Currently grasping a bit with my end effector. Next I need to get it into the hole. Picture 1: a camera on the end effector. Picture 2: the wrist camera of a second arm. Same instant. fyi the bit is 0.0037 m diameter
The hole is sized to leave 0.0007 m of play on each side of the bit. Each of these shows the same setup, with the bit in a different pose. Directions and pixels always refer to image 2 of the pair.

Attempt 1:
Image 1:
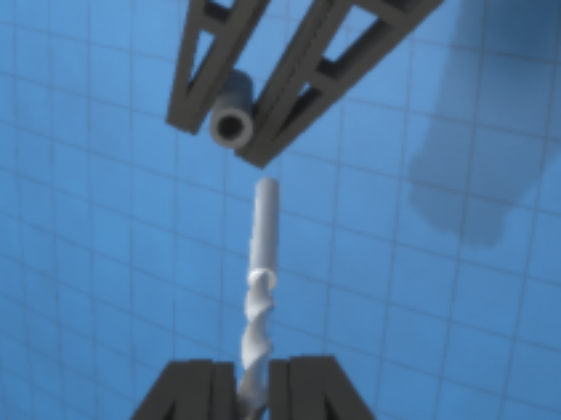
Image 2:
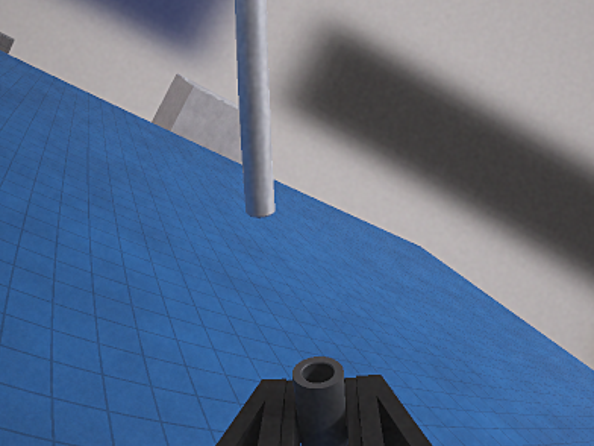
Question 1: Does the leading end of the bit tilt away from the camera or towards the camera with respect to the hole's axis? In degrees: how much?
Towards, 1°

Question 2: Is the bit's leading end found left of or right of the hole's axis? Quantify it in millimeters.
Left, 6 mm

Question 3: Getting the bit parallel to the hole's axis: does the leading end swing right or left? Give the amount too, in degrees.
Right, 2°

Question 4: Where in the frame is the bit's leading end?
x=260, y=213

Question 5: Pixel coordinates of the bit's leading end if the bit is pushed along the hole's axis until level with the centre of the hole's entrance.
x=282, y=392

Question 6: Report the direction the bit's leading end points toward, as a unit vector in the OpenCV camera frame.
[0.01, 0.95, 0.31]

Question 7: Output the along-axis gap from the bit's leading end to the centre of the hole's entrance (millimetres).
29 mm

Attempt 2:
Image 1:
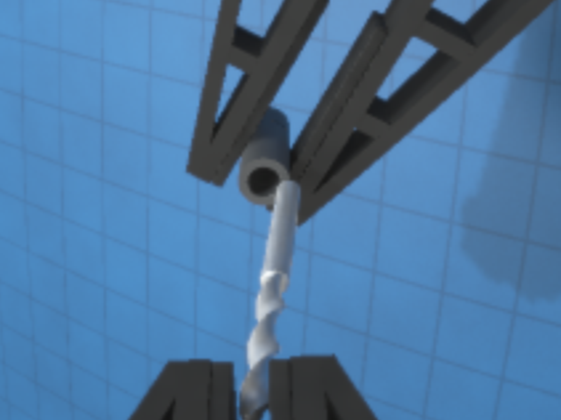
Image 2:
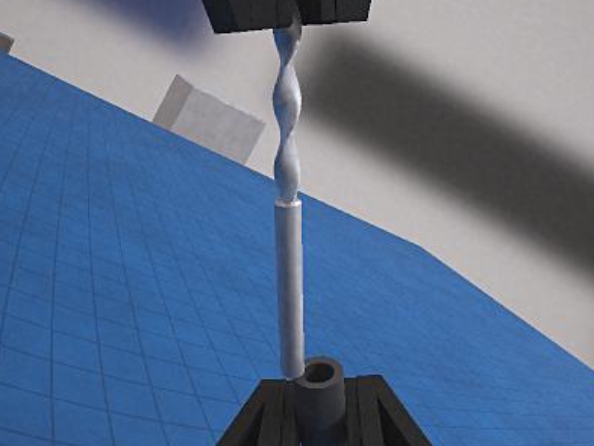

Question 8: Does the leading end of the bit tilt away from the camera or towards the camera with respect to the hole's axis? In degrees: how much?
Towards, 1°

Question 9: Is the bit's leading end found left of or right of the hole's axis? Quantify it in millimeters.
Left, 4 mm

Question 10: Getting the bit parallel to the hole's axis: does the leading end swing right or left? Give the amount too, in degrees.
Right, 4°

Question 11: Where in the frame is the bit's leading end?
x=292, y=372

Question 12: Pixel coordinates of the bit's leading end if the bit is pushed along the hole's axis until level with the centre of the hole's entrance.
x=293, y=376

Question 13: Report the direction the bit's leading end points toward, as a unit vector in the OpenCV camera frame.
[-0.02, 0.95, 0.30]

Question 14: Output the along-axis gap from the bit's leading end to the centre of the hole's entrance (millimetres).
1 mm

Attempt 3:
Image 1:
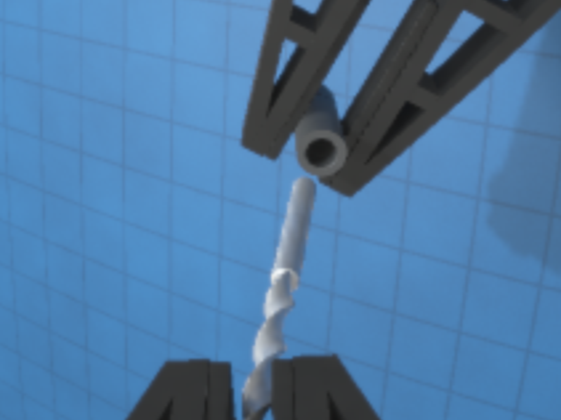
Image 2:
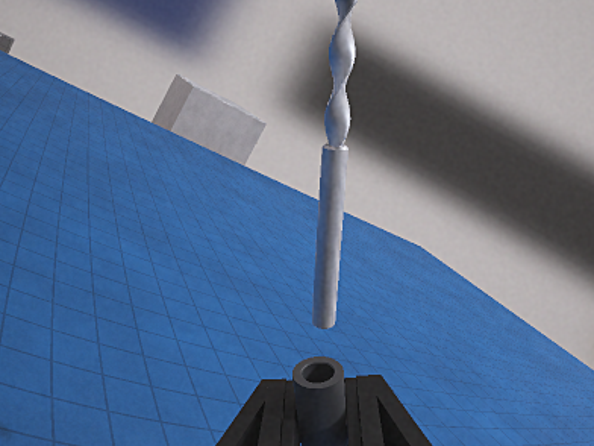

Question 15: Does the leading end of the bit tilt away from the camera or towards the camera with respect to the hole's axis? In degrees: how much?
Towards, 4°

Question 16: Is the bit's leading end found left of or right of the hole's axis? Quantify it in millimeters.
Right, 1 mm

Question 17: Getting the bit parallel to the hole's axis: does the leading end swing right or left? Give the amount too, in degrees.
Right, 7°

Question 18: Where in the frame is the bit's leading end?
x=323, y=324

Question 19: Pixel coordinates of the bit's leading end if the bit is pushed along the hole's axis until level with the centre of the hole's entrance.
x=325, y=357

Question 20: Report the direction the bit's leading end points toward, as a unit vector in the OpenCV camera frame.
[-0.07, 0.96, 0.25]

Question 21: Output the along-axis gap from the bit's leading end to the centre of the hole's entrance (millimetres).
7 mm

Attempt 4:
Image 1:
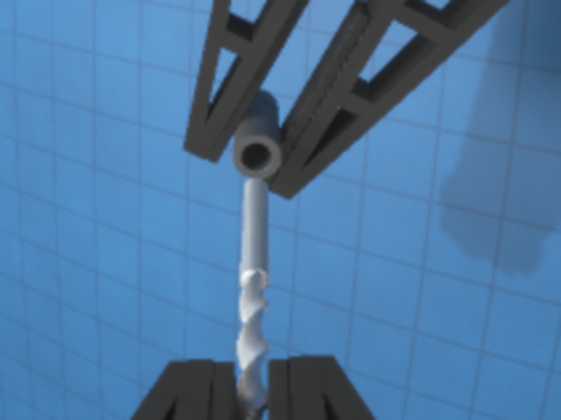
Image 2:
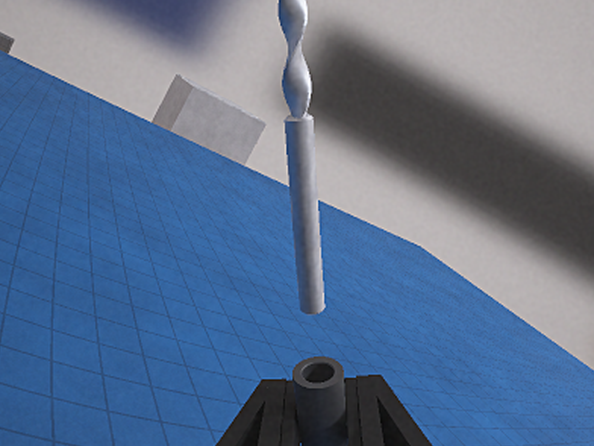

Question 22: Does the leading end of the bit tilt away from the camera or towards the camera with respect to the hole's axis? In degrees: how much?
0°

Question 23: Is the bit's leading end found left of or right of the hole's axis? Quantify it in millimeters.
0 mm

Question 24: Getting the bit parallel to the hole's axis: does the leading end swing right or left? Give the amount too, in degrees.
0°

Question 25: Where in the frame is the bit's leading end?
x=312, y=309

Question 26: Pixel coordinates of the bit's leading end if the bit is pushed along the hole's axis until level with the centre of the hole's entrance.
x=317, y=371

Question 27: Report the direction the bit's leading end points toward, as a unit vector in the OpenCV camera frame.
[0.04, 0.95, 0.32]

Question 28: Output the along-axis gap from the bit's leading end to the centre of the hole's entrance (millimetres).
12 mm
